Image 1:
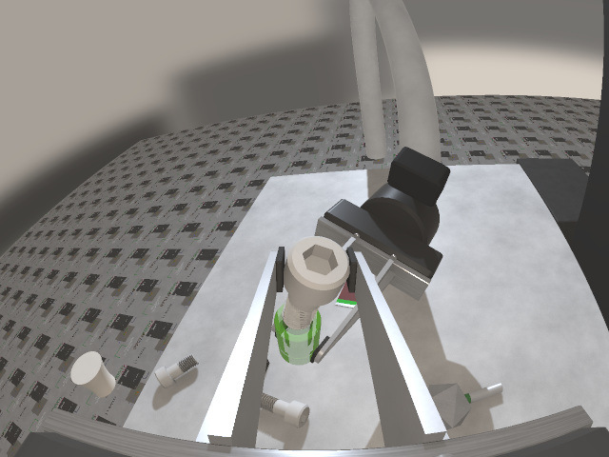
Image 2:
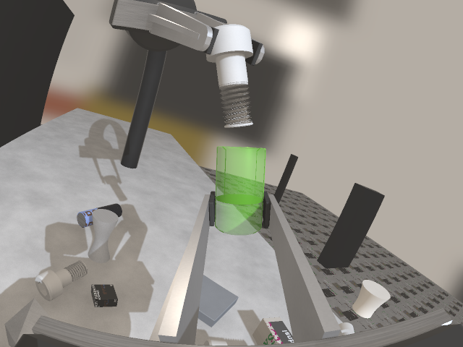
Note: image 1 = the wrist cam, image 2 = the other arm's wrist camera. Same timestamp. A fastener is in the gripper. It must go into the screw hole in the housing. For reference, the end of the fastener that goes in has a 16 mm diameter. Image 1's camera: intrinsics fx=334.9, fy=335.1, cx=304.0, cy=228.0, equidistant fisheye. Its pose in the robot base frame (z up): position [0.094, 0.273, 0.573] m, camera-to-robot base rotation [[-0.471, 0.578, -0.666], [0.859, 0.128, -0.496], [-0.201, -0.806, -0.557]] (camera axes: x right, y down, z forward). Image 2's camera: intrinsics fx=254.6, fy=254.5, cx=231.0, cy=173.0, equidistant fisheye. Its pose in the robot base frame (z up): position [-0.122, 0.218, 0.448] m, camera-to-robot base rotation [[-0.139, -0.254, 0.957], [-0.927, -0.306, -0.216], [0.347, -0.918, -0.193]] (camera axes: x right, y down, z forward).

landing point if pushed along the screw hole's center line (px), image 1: (297, 325)
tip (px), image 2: (238, 126)
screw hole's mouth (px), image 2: (241, 147)
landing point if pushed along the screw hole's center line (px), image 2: (238, 147)
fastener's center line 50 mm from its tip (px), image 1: (318, 263)
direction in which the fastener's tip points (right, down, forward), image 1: [-0.19, 0.62, 0.76]
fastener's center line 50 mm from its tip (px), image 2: (227, 35)
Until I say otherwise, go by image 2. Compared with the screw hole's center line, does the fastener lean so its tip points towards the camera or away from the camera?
away
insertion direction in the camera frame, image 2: [-0.04, 0.99, 0.12]
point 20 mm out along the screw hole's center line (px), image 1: (297, 302)
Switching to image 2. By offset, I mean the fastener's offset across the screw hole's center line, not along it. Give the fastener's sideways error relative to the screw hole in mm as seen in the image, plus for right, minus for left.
-1.8 mm
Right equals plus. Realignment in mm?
1.8 mm
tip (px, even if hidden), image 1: (297, 316)
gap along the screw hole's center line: 1.10 cm
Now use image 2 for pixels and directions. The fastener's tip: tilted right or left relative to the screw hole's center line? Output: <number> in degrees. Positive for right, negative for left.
+9
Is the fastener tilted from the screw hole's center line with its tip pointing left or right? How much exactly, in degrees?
right, 9°
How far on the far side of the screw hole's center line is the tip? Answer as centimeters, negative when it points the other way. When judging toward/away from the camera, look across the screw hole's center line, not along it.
+0.25
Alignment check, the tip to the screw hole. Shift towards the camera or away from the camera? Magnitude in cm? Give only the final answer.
towards, 0.25 cm
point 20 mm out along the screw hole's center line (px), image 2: (242, 109)
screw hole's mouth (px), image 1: (297, 320)
